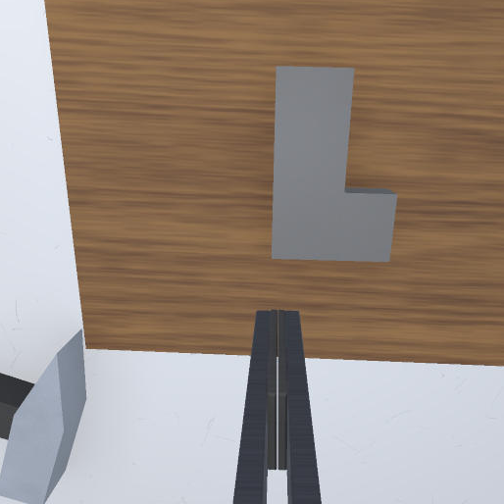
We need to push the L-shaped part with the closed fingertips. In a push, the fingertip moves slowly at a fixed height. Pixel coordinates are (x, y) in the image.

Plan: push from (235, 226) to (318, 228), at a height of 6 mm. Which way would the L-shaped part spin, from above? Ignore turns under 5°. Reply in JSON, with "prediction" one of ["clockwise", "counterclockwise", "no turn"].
{"prediction": "counterclockwise"}
